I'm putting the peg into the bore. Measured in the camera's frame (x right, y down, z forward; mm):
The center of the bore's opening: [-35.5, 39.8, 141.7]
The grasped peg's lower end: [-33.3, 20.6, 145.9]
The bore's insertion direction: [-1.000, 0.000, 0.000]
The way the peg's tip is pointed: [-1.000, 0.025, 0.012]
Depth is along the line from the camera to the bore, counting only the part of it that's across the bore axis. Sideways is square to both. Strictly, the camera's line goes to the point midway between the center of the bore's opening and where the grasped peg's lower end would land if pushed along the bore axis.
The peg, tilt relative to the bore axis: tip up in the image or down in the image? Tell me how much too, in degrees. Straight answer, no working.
Down, 1 degree
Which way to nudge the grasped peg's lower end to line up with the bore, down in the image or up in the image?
Down
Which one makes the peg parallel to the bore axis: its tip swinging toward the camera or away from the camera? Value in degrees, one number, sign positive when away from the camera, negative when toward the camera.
-1
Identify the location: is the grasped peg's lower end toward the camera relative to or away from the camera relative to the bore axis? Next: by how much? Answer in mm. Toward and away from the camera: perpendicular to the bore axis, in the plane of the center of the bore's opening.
Away, 0.2 mm
